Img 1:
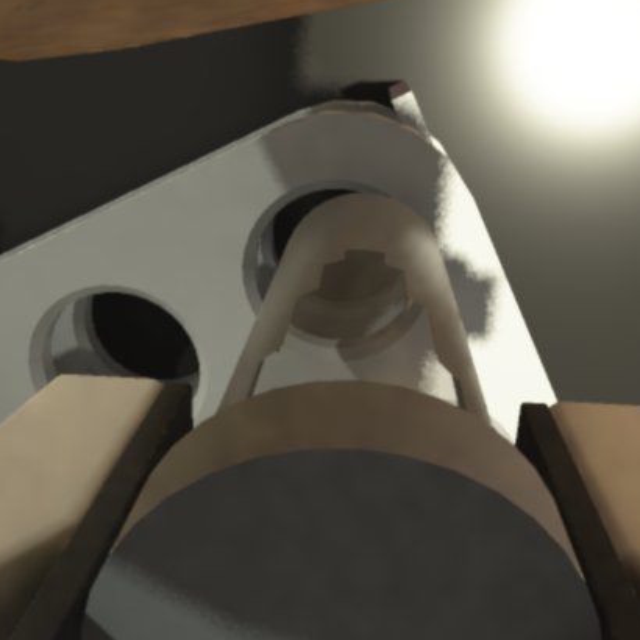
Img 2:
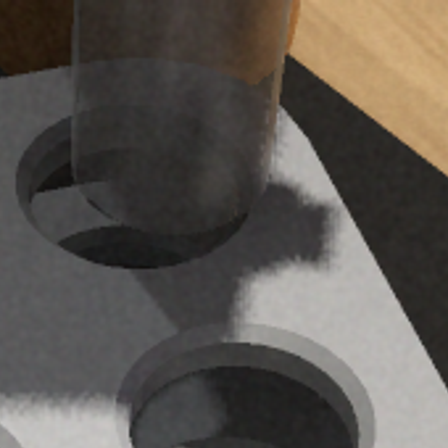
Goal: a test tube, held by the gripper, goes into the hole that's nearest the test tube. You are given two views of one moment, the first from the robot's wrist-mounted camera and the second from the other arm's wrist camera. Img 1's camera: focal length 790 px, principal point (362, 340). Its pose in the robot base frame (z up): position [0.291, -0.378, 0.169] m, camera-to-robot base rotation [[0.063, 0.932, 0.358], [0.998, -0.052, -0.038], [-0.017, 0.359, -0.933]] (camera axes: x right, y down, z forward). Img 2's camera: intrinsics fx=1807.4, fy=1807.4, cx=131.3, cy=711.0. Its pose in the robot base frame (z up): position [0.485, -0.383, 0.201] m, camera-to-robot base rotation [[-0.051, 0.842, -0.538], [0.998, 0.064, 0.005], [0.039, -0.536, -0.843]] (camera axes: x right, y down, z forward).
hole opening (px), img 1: (336, 274)
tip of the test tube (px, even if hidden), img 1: (363, 270)
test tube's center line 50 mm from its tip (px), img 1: (354, 437)
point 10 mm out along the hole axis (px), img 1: (332, 295)
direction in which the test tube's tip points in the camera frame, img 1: [0.02, -0.36, 0.93]
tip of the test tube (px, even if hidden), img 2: (169, 172)
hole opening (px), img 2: (134, 184)
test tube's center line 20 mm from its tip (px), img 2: (180, 21)
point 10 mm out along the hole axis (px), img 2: (138, 112)
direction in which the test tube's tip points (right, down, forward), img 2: [-0.04, 0.54, 0.84]
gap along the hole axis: 1 mm
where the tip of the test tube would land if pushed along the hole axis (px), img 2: (169, 181)
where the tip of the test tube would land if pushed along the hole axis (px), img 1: (363, 267)

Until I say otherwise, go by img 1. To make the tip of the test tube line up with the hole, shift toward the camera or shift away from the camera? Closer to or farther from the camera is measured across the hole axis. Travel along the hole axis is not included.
away

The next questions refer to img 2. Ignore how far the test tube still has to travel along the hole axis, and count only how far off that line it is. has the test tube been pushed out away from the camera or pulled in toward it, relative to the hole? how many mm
pushed out away from the camera, 1 mm
